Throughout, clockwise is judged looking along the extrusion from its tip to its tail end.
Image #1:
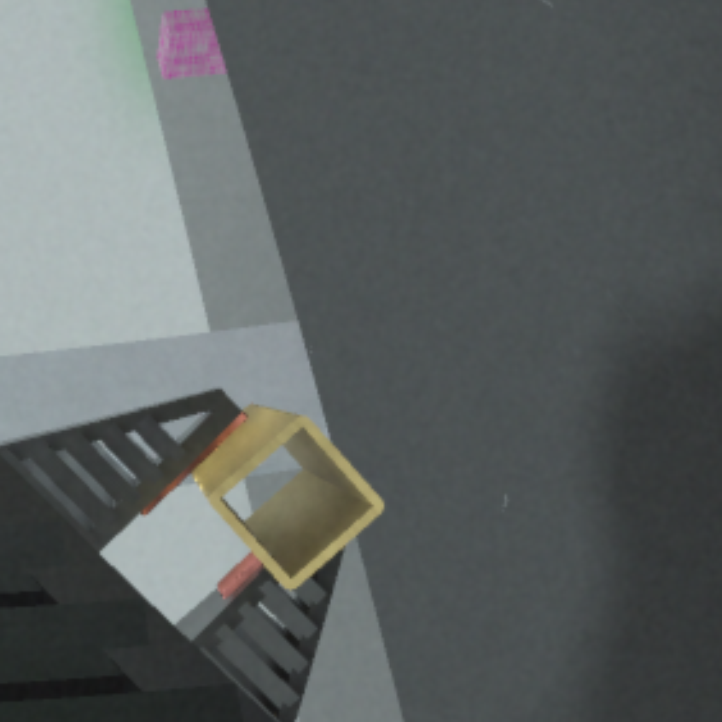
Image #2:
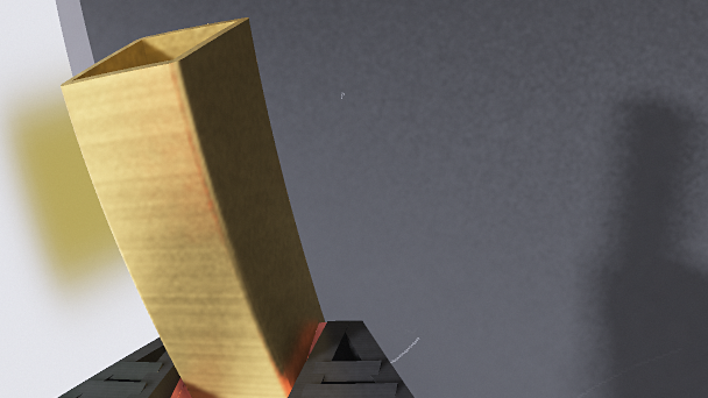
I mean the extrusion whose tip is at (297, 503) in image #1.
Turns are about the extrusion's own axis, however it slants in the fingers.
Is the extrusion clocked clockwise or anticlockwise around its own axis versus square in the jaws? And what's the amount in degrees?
3° clockwise
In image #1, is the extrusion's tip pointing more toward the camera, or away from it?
Toward
